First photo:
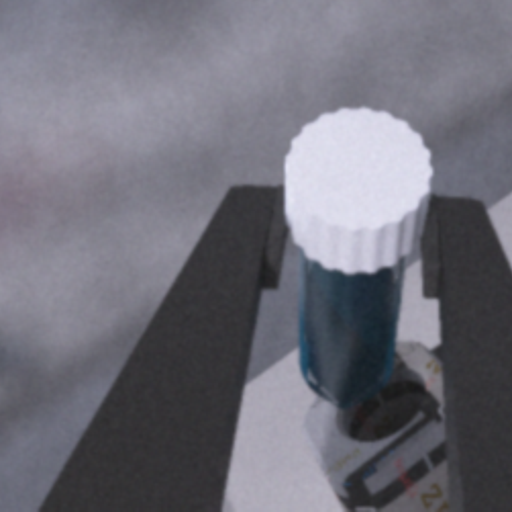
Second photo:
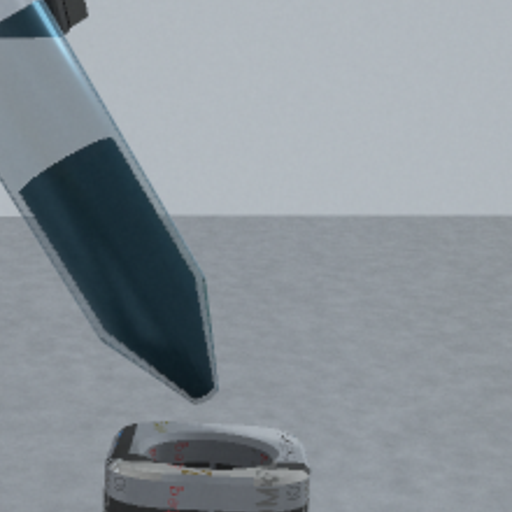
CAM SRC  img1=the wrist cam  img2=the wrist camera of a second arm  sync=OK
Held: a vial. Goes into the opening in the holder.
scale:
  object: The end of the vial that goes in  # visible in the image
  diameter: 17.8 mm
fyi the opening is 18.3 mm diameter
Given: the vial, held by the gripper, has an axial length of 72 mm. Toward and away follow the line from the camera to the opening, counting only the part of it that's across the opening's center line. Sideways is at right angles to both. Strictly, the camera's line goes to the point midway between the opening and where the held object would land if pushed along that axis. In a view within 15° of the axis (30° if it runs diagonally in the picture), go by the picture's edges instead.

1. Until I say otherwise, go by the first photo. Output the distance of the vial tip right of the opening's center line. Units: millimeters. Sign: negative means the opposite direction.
-6.3

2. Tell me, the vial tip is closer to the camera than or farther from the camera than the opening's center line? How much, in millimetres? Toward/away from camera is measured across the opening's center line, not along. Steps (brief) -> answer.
The first photo: leading end at [344, 397], opening at [382, 399]
The second photo: leading end at [205, 395], opening at [208, 449]
Let g be the gap along the axis, d the offset away from the first photo's camera, and s the offset to the right in the first photo
s ≈ -6.3 mm
In the first photo it looks 4.1 mm out along the axis: 0.79 g + 0.61 d + 0.01 s = 4.1
In the second photo it looks -0.9 mm across the axis (right is positive): 1.0 d - 0.09 s = -0.9
Solving: g = 6.4 mm, d = -1.5 mm
Answer: closer, 1.5 mm

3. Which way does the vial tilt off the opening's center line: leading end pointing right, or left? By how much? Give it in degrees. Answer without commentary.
left, 14°

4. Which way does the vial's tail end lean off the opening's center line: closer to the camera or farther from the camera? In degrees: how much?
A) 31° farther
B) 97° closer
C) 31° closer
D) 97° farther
C

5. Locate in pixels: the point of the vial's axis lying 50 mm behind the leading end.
[353, 250]

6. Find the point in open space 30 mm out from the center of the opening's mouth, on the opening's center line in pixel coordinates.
[322, 279]

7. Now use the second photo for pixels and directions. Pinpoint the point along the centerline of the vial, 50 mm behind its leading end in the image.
[28, 102]

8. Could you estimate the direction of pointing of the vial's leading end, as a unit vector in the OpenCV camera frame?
[0.48, 0.84, 0.26]

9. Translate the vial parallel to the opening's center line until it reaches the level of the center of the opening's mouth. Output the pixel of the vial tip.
[203, 437]

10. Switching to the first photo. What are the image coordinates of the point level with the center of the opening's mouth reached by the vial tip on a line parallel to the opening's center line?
[356, 422]

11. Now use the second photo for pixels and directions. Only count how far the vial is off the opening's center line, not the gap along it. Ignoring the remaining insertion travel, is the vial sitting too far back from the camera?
Yes.

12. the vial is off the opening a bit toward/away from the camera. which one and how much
away, 6.5 mm
